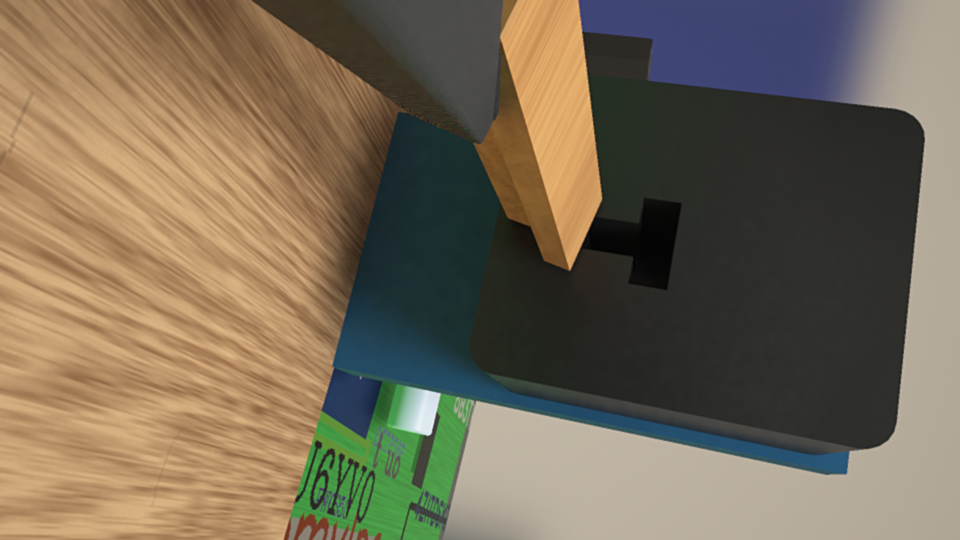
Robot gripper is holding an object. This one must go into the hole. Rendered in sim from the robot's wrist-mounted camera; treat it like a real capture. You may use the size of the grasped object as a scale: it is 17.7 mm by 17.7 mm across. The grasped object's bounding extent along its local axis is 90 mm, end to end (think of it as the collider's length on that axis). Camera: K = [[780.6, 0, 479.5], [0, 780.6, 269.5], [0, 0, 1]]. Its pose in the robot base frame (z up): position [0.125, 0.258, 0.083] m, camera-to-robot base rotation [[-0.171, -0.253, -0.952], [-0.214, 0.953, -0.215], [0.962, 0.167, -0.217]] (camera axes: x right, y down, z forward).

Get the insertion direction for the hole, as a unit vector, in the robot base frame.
[-1.00, 0.00, 0.00]
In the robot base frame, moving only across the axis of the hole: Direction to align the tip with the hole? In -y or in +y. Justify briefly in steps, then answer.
Move right ≈ 16.6 mm, along [0.00, -0.30, 0.95]
Move away from the camera ≈ -5.9 mm, along [0.00, -0.95, -0.30]
y: 16.6 × -0.3 + -5.9 × -0.95 = 0.6 mm
Final answer: +y
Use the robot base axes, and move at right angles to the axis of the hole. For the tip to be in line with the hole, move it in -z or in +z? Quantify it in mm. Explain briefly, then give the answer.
Move right ≈ 16.6 mm, along [0.00, -0.30, 0.95]
Move away from the camera ≈ -5.9 mm, along [0.00, -0.95, -0.30]
z: 16.6 × 0.95 + -5.9 × -0.3 = 17.5 mm
Final answer: +z, 17.5 mm
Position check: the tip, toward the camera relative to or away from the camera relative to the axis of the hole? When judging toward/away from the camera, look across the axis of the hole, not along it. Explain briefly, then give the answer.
Tip at [549, 221], hole at [628, 238]
Gap along the axis ≈ 1.7 mm
Pushed straight in, it lands at [549, 223]
Its miss has a component of 25.4 px away from the camera
Scale that way ≈ 4.32 px/mm
Offset = 25.4 / 4.32 = 5.9 mm
Final answer: Away
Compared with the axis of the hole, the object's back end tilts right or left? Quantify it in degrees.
Left, 1°
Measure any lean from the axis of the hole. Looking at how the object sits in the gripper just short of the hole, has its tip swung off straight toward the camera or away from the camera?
Its tip has swung 2° toward the camera.
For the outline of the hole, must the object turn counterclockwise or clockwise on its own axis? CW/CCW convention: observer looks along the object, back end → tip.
Counterclockwise
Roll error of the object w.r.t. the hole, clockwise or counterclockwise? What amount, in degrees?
Clockwise, 13°
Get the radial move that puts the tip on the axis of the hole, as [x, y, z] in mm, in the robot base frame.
[0.0, 0.7, 17.6]
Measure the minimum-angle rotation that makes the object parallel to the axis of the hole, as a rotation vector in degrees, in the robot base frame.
[0, -1, 1]
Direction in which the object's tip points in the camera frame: [0.19, 0.28, 0.94]
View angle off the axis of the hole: 17°
